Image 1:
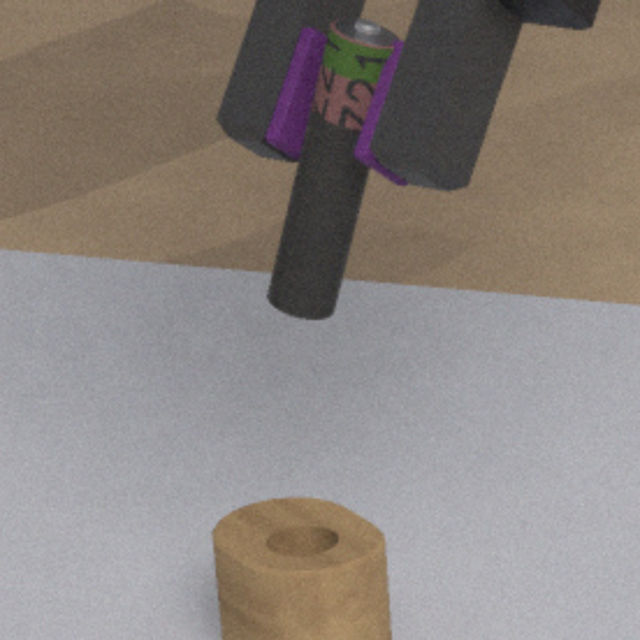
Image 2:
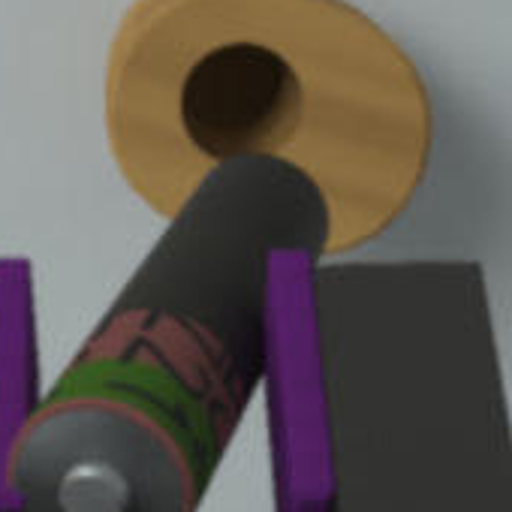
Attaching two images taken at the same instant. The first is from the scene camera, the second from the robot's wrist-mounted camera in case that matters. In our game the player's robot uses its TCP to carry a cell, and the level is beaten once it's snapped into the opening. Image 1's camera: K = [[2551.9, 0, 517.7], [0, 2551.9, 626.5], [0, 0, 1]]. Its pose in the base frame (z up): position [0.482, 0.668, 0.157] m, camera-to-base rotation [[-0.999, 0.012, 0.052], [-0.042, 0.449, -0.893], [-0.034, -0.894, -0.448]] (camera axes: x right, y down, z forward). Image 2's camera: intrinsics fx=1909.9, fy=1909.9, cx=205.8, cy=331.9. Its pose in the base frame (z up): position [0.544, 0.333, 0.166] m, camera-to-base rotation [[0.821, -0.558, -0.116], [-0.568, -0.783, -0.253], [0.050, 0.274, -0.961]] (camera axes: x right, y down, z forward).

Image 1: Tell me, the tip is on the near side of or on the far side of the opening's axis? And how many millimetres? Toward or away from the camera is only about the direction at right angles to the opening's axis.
Far side, 0.9 mm
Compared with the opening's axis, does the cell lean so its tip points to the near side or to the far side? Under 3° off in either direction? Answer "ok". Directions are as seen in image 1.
Far side
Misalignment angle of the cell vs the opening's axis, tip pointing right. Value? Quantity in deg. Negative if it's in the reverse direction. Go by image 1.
-16
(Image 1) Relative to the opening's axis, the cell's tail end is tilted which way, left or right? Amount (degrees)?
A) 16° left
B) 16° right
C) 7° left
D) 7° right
B
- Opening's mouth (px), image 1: (302, 540)
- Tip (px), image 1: (300, 305)
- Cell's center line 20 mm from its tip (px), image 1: (329, 185)
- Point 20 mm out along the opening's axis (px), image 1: (293, 423)
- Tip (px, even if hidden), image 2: (260, 219)
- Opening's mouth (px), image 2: (241, 104)
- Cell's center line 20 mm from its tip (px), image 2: (199, 320)
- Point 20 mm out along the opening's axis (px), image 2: (258, 142)
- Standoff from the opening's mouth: 38.7 mm
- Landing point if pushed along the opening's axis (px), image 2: (228, 129)
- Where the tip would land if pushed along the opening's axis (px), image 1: (317, 537)
